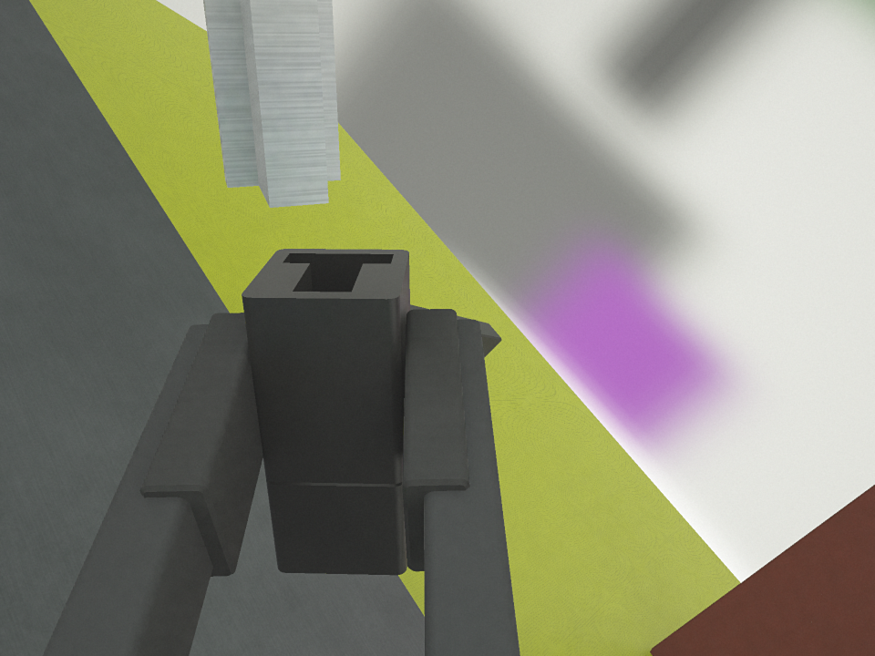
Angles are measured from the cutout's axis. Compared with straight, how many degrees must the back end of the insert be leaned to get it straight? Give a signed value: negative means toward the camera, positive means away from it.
+2°
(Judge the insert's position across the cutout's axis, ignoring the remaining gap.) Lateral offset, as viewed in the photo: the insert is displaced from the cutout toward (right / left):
Left
